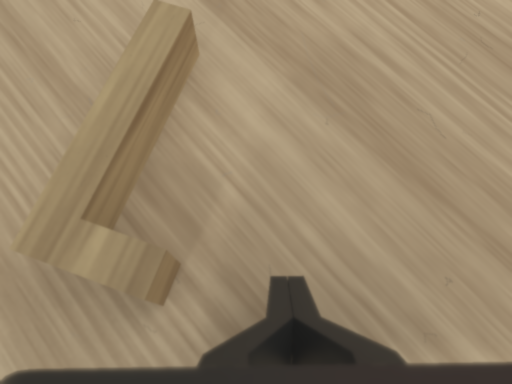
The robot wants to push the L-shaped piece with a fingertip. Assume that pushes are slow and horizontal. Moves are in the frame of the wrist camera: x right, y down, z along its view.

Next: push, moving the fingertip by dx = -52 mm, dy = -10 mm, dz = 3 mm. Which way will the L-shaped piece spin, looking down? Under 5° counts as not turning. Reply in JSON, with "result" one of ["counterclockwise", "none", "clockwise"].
{"result": "clockwise"}

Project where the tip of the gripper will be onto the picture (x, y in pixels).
(114, 264)

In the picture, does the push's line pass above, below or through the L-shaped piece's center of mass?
Below it

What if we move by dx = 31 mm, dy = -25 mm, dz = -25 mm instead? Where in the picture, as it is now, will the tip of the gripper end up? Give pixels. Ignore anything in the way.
(430, 221)

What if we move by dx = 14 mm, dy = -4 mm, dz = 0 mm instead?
(331, 287)
